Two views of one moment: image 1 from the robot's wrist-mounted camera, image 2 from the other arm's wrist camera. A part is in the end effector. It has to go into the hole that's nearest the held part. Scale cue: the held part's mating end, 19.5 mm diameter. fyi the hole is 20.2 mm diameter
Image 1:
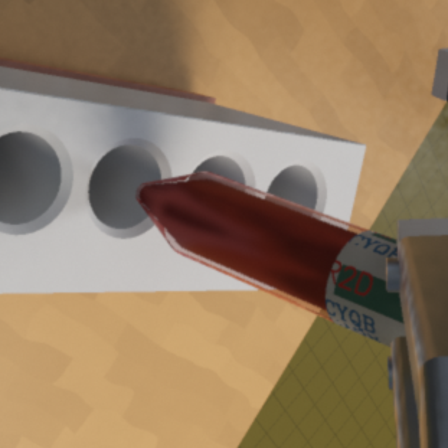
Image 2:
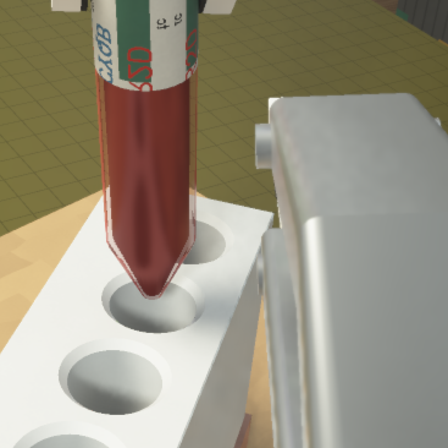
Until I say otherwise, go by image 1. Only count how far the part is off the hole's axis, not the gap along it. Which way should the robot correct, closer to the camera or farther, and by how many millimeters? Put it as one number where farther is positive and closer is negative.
-1 mm
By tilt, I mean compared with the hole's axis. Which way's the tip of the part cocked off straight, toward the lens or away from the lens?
Toward
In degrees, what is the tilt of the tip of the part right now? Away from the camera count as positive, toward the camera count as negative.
-8°
